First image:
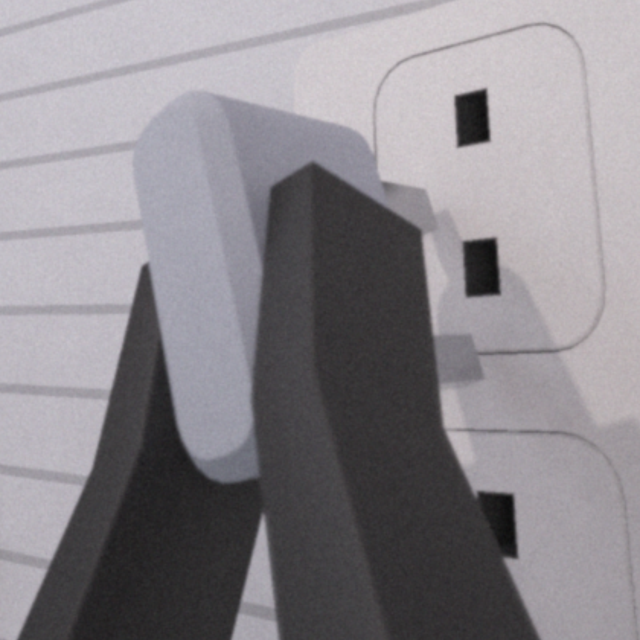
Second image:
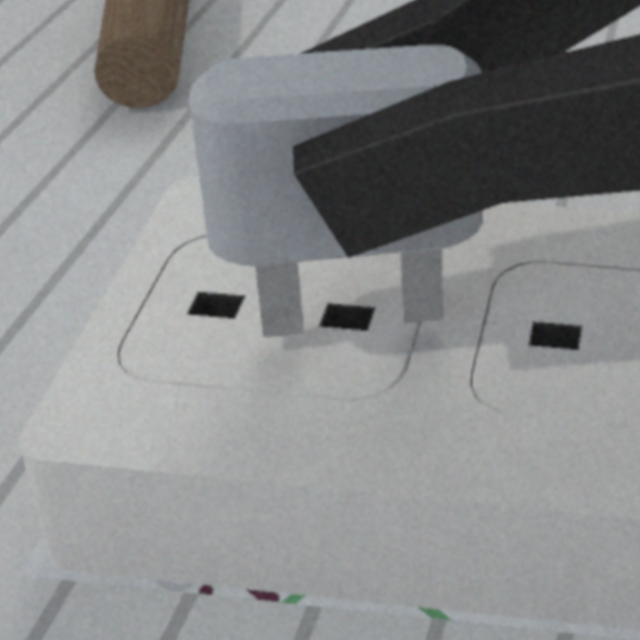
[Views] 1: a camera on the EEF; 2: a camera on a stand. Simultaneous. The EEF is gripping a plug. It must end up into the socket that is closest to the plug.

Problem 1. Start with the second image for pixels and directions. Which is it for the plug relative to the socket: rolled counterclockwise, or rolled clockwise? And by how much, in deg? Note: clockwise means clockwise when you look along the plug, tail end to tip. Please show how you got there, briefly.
Across its tip, its midline runs from (263, 331) to (442, 313)
Matched to the socket, that would run from (267, 314) to (441, 330)
So it's rolled about 16° counterclockwise
So: 16° counterclockwise
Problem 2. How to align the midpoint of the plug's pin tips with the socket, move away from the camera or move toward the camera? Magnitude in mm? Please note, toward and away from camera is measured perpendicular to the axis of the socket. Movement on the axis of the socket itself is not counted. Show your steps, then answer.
The second image: tip at (353, 322), socket at (281, 310)
The first image: tip at (445, 285), socket at (476, 191)
Let g be the gap along the axis, d the offset away from the second image's camera, and s the offset to the right in the second image
s ≈ 11.2 mm
In the second image it looks -3.4 mm out along the axis: 0.76 g + 0.65 d - 0.02 s = -3.4
In the first image it looks 1.6 mm out along the axis: 0.54 g - 0.68 d - 0.5 s = 1.6
Solving: g = 2.9 mm, d = -8.3 mm
So: 8.3 mm away
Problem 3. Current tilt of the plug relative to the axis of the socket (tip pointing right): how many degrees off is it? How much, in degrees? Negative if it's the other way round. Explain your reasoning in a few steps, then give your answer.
Tip at (353, 322)
30 mm back along its center line: (343, 169)
If it were straight, that would be at (342, 169)
The difference has a component of 1.2 px right
At about 6.82 px/mm, that's 1.2 / 6.82 = 0.2 mm
Its tail end leans asin(0.2 / 30) = 0° that way
So: 0
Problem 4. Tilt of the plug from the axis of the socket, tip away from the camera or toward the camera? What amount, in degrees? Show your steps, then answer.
If it were straight, the plug would be seen about 49° from end-on
It's seen about 48° from end-on
Its tail end leans 49 - 48 = 1° toward the camera, so its tip points away from the camera
So: 1° away
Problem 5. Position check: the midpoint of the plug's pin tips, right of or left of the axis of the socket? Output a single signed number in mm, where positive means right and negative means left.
11.2
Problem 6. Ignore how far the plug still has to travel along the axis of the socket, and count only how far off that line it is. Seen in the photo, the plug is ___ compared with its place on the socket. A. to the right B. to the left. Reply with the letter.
A
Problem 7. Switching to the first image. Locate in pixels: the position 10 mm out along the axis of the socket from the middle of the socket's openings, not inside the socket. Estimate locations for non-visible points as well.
(437, 183)
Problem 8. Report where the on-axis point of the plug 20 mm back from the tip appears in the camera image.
(356, 281)
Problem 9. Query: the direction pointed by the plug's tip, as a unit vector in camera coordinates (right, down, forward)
[0.61, 0.15, 0.78]
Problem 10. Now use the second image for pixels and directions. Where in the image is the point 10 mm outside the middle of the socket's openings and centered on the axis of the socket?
(276, 263)
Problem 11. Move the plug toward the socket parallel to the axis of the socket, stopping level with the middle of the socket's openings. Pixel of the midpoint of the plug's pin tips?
(354, 336)
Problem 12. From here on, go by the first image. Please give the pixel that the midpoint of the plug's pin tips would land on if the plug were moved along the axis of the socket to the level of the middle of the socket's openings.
(456, 285)
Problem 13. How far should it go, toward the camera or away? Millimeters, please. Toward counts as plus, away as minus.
+1.4 mm
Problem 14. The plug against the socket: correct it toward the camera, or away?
toward the camera
